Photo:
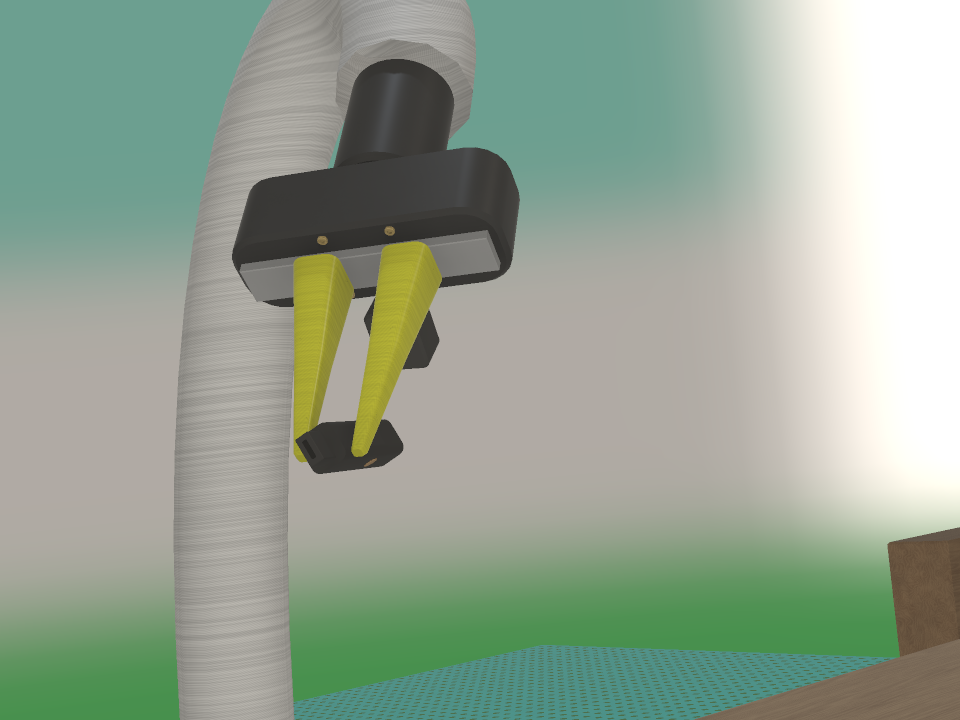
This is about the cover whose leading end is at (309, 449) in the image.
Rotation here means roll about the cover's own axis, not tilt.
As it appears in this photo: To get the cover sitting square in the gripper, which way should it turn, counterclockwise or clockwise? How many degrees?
27.3° clockwise

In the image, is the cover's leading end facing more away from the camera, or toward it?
toward

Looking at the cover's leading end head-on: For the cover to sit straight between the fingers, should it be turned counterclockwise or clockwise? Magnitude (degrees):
27.3° clockwise
